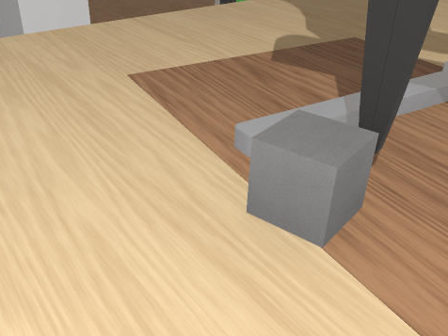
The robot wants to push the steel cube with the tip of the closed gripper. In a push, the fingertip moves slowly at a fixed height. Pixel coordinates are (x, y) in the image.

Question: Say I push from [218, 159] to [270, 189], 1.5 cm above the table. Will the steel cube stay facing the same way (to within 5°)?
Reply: No
